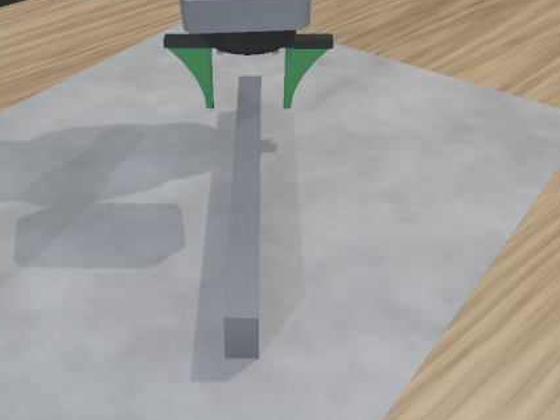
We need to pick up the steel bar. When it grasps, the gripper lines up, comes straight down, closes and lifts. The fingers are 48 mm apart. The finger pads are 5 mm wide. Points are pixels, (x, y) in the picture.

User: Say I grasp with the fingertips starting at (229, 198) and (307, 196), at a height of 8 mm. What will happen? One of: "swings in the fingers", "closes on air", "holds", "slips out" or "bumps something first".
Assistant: holds
